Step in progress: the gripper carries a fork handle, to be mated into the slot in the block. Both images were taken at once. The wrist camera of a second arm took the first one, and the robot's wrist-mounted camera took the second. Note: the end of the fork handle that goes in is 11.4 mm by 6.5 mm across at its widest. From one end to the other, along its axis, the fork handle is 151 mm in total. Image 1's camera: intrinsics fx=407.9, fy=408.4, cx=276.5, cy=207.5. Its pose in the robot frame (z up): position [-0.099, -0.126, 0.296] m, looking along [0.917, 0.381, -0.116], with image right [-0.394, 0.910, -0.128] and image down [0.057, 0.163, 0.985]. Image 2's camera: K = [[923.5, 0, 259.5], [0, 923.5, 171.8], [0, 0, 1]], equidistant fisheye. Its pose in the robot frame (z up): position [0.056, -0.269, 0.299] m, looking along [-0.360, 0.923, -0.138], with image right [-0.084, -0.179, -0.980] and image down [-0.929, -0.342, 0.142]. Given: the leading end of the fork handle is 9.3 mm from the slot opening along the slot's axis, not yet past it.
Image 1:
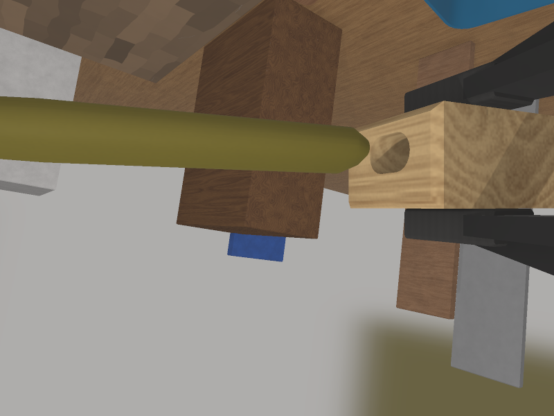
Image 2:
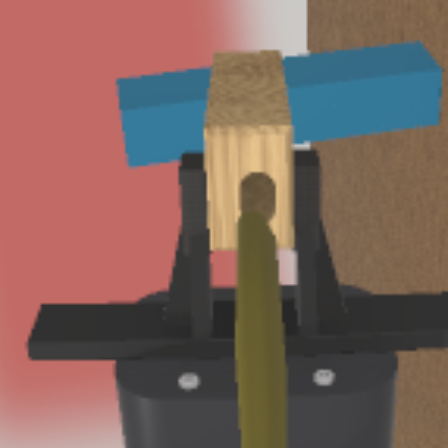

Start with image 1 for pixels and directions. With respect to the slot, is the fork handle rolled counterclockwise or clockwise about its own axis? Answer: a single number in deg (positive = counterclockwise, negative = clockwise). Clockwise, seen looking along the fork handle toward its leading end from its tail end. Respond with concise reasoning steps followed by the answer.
Across its leading end, its midline runs from (357, 144) to (362, 160)
Matched to the slot, that would run from (360, 142) to (360, 161)
So it's rolled about 25° counterclockwise
Final answer: +25
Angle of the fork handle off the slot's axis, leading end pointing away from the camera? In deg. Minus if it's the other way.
0
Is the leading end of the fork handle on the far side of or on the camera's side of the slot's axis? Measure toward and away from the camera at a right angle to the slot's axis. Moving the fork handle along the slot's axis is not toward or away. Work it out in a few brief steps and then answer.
Image 1: leading end at (360, 152), slot at (388, 153)
Image 2: leading end at (256, 225), slot at (258, 198)
Let g be the gap along the axis, d the offset away from image 1's camera, and s the offset downward in image 1
s ≈ 0.1 mm
In image 1 it looks 5.6 mm out along the axis: 0.79 g + 0.62 d = 5.6
In image 2 it looks 6.1 mm out along the axis: 0.39 g - 0.91 d - 0.15 s = 6.1
Solving: g = 9.3 mm, d = -2.8 mm
Final answer: Camera's side
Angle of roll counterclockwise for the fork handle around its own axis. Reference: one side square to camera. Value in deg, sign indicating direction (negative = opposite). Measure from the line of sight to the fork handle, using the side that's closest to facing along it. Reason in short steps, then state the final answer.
Across its leading end, its midline runs from (357, 144) to (362, 160)
Square to the camera, that would run from (361, 142) to (359, 161)
So it's rolled about 35° counterclockwise
Final answer: +35
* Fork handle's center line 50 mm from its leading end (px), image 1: (89, 134)
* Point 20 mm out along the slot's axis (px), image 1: (307, 148)
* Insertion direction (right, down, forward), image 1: [0.92, 0.00, 0.39]
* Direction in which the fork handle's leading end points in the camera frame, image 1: [0.92, 0.00, 0.39]
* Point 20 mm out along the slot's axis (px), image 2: (259, 234)
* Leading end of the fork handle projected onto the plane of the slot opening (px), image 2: (256, 209)
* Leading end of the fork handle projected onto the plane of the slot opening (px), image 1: (396, 154)
